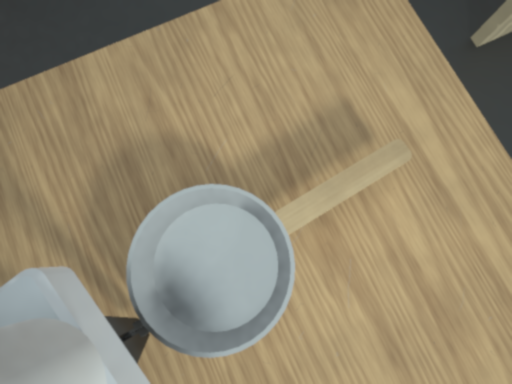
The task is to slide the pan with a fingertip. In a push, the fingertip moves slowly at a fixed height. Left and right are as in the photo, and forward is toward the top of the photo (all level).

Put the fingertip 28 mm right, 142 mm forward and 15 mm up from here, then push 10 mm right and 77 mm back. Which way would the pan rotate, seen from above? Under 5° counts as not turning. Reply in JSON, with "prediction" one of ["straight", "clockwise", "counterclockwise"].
{"prediction": "counterclockwise"}
